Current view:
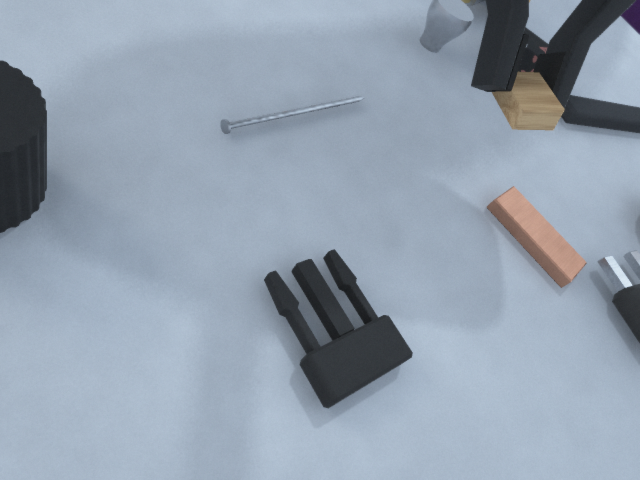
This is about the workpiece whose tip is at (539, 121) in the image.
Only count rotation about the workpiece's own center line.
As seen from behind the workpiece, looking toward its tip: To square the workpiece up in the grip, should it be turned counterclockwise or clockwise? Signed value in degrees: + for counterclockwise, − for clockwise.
18
